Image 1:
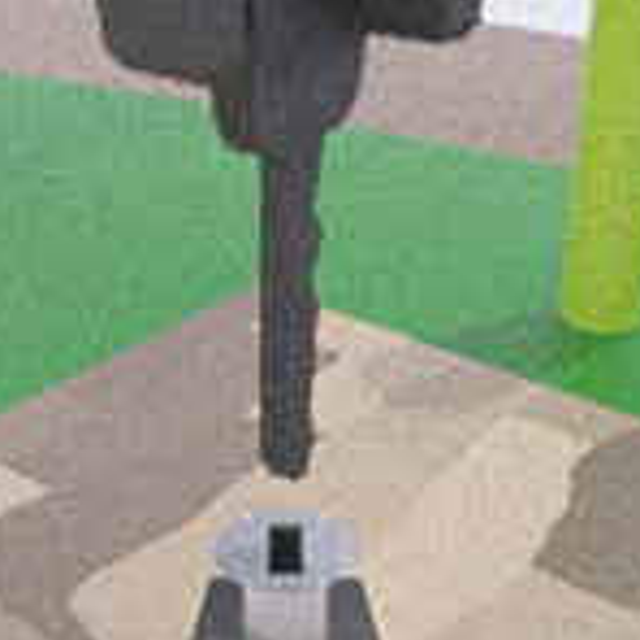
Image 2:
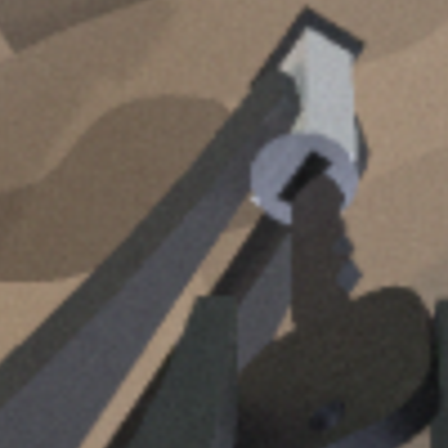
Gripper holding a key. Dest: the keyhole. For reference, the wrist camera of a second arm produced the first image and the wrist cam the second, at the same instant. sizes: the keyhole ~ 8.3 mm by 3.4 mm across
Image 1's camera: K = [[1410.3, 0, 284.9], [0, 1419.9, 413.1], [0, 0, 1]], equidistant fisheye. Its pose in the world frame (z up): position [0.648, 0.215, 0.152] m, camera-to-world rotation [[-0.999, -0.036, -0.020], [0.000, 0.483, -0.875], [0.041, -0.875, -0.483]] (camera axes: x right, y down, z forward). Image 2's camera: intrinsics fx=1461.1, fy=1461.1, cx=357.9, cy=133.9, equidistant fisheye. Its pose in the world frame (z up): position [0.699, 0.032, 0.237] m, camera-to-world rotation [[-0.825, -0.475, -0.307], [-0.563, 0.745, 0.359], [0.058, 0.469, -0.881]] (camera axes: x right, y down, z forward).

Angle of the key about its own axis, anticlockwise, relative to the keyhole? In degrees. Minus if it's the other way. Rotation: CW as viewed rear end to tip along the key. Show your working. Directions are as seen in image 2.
Across its tip, its midline runs from (314, 190) to (330, 181)
Matched to the keyhole, that would run from (317, 192) to (327, 178)
So it's rolled about 26° clockwise
=> -26

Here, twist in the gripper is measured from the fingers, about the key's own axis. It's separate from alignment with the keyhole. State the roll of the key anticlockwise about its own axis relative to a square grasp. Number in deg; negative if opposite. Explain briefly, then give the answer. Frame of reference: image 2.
Across its tip, its midline runs from (314, 190) to (330, 181)
Square in the fingers, that would run from (312, 185) to (331, 185)
So it's rolled about 30° anticlockwise
=> +30

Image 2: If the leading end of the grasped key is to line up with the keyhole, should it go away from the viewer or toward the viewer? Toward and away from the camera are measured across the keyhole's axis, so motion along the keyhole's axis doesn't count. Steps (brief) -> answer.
Image 2: tip at (322, 185), keyhole at (304, 179)
Image 1: tip at (290, 473), keyhole at (285, 549)
Let g be the gap along the axis, d the offset away from image 2's camera, and s the offset to the right in image 2
s ≈ 2.2 mm
In image 2 it looks 0.7 mm out along the axis: 0.47 g + 0.88 d - 0.01 s = 0.7
In image 1 it looks 7.0 mm out along the axis: 0.83 g - 0.47 d + 0.31 s = 7.0
Solving: g = 6.2 mm, d = -2.5 mm
=> Away

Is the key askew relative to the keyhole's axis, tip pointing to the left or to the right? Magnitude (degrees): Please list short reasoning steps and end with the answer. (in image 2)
Tip at (322, 185)
50 mm back along its center line: (337, 435)
If it were straight, that would be at (325, 444)
The difference has a component of 12.3 px to the right
At about 10.87 px/mm, that's 12.3 / 10.87 = 1.1 mm
Its rear end leans asin(1.1 / 50) = 1° that way, so its tip points to the left
=> Left, 1 deg

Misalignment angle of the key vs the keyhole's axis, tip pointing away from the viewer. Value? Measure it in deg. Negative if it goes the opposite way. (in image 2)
+1

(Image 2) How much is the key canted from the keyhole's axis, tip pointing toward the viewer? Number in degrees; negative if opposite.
-1
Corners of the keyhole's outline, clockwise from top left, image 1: (267, 525), (303, 525), (304, 575), (266, 575)
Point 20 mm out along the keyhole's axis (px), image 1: (285, 356)
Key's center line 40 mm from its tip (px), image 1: (294, 44)
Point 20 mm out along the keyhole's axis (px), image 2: (303, 262)
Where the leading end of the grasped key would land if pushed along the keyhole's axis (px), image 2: (322, 162)
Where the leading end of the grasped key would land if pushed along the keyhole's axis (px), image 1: (290, 530)

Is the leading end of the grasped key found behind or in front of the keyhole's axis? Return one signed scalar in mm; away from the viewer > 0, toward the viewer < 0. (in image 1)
+3.3

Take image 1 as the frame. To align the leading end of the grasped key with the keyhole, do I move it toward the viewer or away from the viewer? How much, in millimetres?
Toward, 3.3 mm
